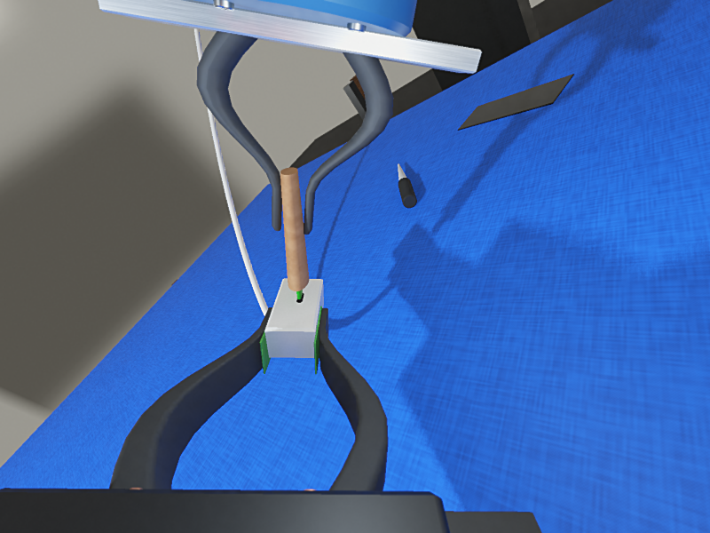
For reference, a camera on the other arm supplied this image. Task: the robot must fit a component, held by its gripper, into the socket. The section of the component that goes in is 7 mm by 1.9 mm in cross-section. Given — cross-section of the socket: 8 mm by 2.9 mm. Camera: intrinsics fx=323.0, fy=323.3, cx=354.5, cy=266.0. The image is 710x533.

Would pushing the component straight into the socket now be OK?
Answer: Yes. It's lined up and straight, so guide it straight in.

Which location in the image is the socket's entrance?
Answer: [300, 297]

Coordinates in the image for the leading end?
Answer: [299, 294]

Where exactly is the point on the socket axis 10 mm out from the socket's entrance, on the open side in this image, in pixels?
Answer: [298, 279]

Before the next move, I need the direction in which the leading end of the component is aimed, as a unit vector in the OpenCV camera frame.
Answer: [-0.01, 0.86, 0.51]

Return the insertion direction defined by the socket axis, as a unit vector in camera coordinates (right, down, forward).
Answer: [-0.02, 0.86, 0.51]

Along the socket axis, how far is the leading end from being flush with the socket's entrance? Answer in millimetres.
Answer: 1 mm

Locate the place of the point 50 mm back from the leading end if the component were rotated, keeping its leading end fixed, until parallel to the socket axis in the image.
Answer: [291, 188]

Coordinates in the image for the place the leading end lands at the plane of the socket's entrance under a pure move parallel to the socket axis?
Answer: [300, 297]
